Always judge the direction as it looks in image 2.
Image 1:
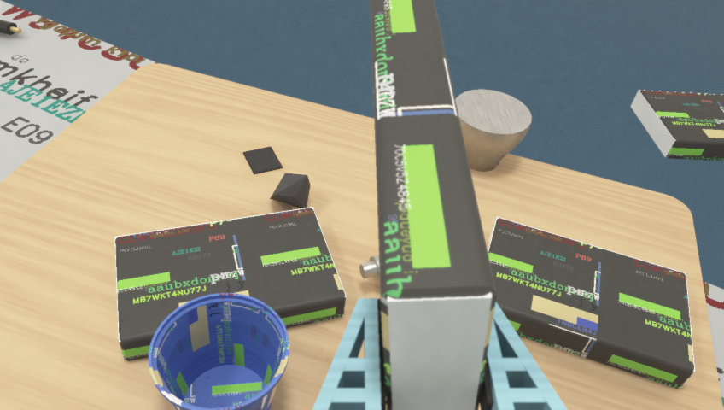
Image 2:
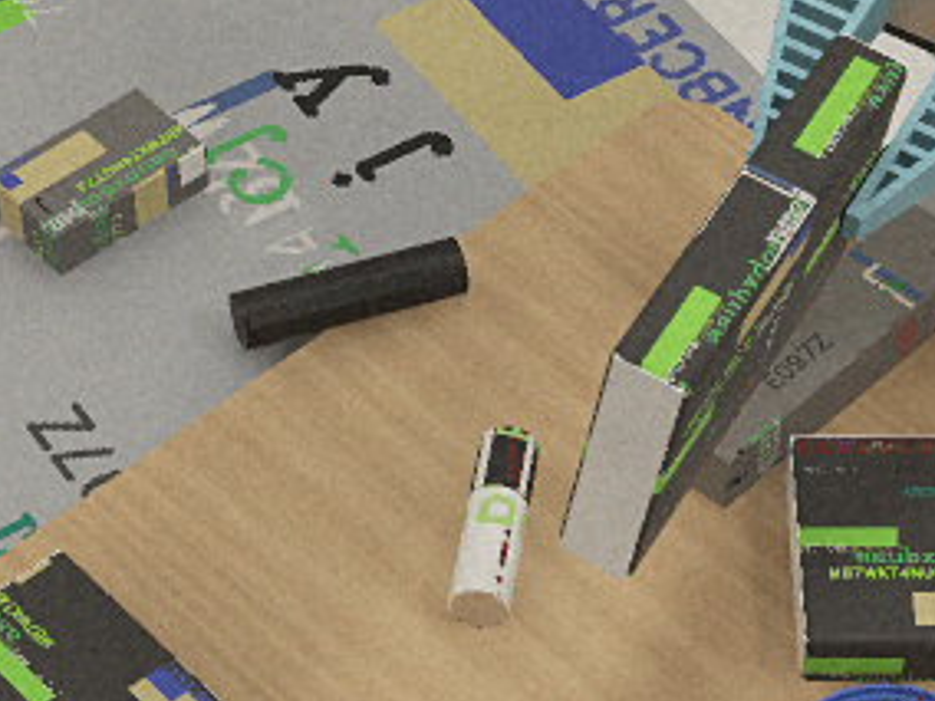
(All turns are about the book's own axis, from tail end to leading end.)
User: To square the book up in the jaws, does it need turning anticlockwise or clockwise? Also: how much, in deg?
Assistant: 4 deg anticlockwise
